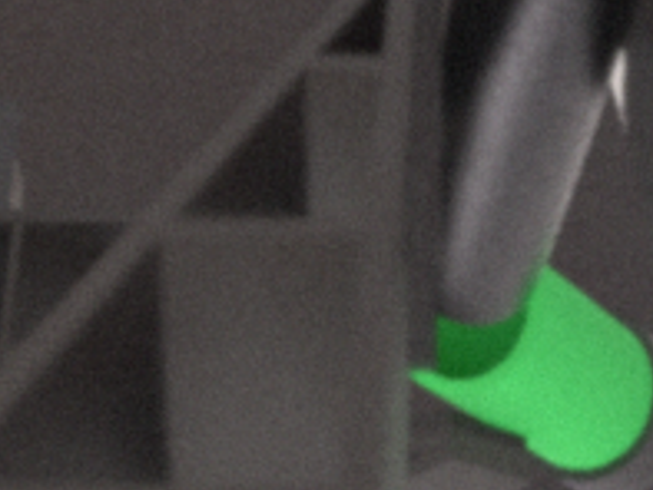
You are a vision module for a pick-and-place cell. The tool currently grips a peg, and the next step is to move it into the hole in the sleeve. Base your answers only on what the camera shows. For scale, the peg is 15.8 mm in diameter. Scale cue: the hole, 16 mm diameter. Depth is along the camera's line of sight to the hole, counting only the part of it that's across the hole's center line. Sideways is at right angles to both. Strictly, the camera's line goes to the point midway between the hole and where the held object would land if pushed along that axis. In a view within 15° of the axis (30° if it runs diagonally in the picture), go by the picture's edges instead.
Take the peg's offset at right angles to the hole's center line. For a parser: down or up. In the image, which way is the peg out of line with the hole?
up

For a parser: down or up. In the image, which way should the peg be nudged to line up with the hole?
down

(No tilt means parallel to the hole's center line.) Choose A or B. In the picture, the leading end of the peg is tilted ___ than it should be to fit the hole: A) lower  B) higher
A

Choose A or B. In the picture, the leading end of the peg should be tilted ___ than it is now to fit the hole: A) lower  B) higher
B

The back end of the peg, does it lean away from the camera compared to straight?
No

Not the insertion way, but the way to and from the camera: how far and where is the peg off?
1.6 mm too close to the camera
